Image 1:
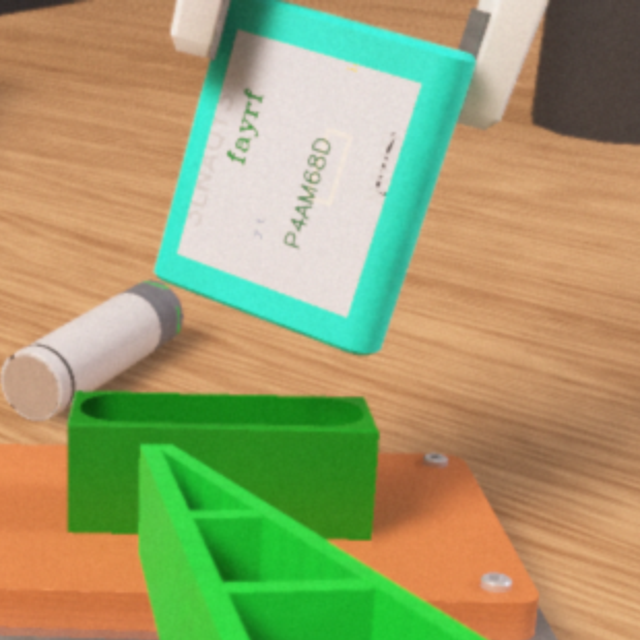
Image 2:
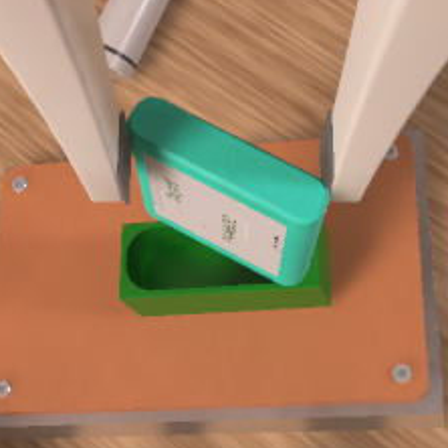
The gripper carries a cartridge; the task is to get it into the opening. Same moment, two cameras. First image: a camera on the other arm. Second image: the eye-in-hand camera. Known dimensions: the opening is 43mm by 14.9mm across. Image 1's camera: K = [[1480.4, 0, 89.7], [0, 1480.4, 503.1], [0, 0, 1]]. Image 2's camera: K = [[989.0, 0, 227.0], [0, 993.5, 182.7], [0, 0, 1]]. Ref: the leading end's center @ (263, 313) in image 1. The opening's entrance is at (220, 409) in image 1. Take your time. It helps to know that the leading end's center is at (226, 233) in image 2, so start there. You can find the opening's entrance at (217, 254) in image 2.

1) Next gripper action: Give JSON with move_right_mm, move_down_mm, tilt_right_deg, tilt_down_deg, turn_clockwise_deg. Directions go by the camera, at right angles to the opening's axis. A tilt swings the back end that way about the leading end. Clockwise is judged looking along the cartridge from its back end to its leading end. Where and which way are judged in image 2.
{"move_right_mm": -5.7, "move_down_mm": -0.4, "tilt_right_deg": -14, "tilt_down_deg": -1, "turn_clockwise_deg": -28}
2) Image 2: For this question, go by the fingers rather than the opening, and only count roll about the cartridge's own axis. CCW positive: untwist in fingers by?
+28°
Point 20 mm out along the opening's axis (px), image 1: (225, 279)
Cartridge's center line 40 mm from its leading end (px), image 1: (344, 40)
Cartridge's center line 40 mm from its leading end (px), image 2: (226, 163)
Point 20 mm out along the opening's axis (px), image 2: (193, 225)
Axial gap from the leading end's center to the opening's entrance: 15 mm
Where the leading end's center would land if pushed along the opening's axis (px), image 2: (242, 254)
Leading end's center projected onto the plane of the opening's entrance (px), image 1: (258, 410)
